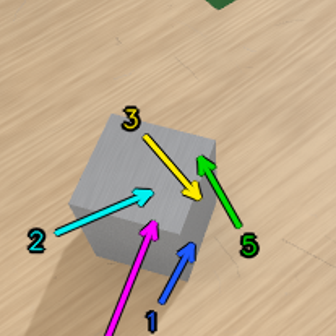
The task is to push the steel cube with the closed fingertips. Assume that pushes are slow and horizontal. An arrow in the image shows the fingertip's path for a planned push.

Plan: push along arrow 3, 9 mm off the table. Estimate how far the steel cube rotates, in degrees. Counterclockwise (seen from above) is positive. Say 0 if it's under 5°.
-26
